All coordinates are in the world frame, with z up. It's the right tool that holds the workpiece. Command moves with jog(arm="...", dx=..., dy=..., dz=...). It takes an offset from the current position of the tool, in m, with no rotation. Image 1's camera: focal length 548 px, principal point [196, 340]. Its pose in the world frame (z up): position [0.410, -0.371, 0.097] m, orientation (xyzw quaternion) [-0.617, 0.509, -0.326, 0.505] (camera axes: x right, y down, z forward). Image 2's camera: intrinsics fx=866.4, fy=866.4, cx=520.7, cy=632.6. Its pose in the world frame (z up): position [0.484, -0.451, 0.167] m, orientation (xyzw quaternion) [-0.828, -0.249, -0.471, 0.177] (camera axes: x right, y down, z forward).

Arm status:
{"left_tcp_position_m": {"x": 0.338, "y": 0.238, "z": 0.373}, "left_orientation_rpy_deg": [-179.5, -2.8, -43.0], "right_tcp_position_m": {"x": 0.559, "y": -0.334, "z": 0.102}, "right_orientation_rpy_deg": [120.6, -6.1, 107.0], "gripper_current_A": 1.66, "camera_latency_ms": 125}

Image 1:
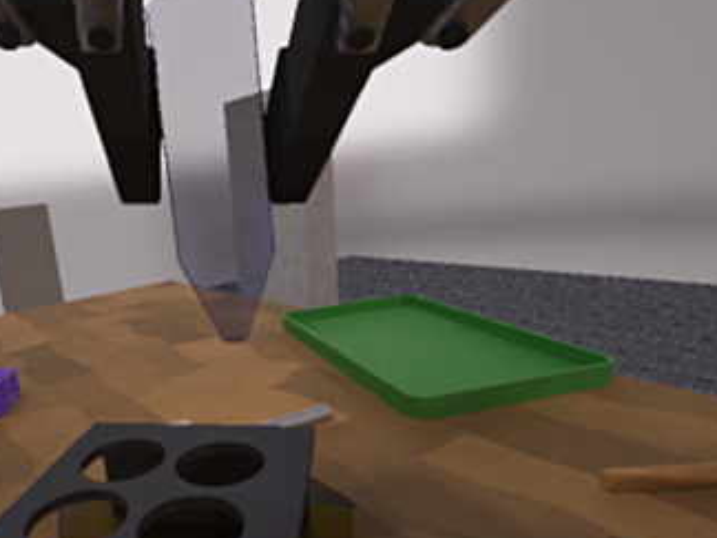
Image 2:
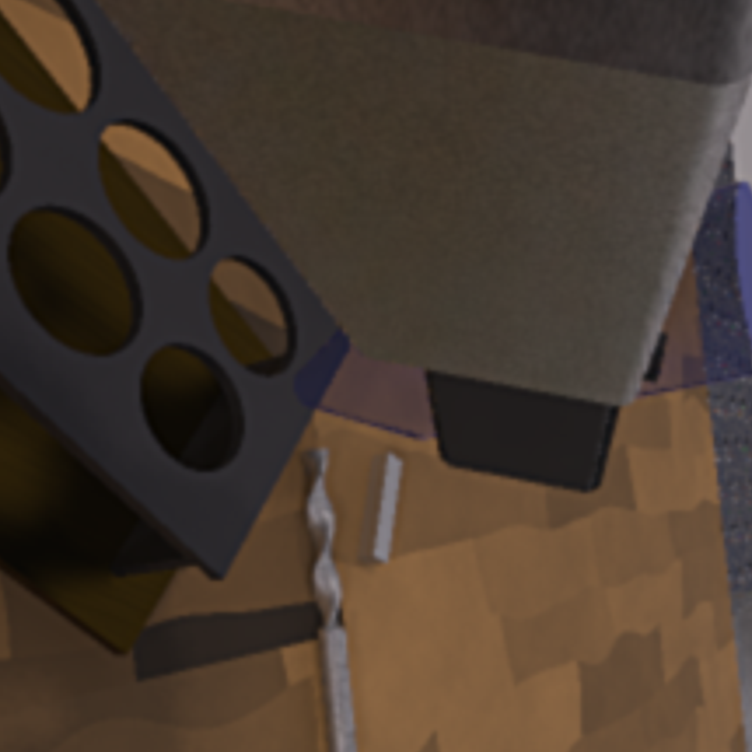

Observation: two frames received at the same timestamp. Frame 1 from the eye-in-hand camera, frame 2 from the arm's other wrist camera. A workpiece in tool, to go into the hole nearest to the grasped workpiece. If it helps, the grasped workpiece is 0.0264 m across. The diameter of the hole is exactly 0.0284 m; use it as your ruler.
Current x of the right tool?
0.559

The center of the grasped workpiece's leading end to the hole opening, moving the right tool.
jog(arm="right", dx=0.003, dy=0.010, dz=-0.041)

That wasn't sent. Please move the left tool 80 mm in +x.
jog(arm="left", dx=0.080, dy=0.000, dz=0.000)
